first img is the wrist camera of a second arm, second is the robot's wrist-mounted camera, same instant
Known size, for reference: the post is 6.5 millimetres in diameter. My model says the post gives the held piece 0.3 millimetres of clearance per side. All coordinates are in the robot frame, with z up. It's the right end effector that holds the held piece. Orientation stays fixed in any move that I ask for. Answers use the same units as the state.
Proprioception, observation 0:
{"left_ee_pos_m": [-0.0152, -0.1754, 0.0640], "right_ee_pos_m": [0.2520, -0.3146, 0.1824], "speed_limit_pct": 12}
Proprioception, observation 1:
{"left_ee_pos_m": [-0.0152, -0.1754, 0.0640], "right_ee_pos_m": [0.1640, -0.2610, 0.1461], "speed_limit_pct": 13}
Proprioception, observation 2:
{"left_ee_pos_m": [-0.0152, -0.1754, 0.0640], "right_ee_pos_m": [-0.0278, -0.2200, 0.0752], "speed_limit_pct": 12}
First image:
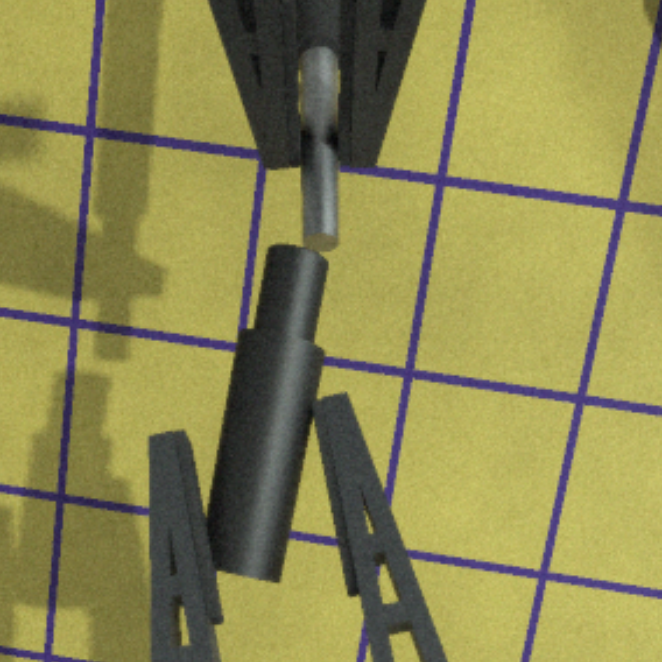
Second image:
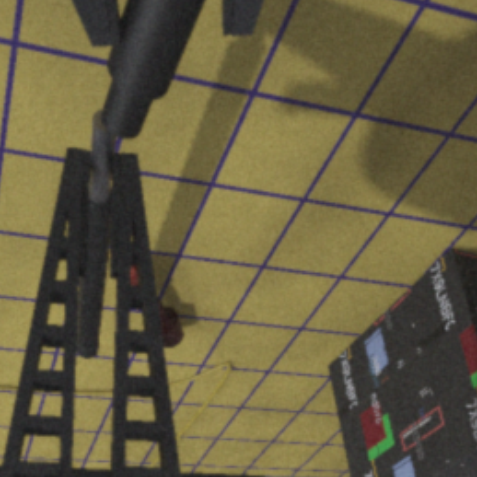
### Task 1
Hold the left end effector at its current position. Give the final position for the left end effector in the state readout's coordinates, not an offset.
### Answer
[-0.0152, -0.1754, 0.0640]
